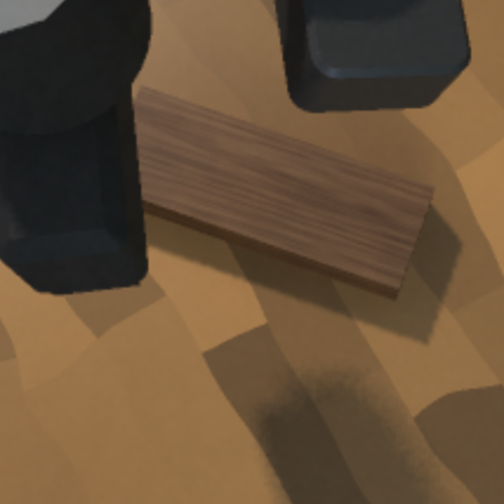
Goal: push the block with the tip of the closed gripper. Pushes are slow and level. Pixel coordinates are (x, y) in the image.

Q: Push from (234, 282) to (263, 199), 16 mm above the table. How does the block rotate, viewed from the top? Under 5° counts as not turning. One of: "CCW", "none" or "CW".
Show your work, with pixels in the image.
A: In the image, it goes mostly up.
The center of mass is at (269, 193). Projected to the push's height, it's at (268, 189).
The push's line passes through the center of mass.
Pushing up, through the center of mass, slides it with almost no turn.
Answer: none
